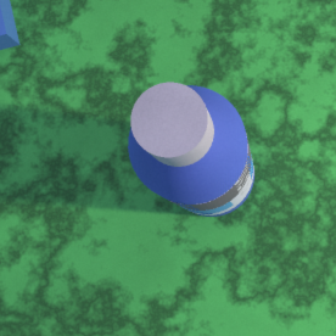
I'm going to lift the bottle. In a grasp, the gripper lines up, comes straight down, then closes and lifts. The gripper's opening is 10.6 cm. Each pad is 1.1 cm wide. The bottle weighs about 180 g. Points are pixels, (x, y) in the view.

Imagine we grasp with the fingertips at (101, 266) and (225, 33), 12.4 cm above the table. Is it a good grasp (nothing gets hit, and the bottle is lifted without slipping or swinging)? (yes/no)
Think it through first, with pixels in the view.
Way in: clear.
The fingers overlap it by 2.4 cm from their tips.
Width at the pads: 3.0 cm
Once gripped, the pads press on it head-on.
Weight: about 180 g
Center of mass: (199, 157), 0.2 cm horizontally from the middle of where it's gripped
The pads can hold that.
Answer: yes
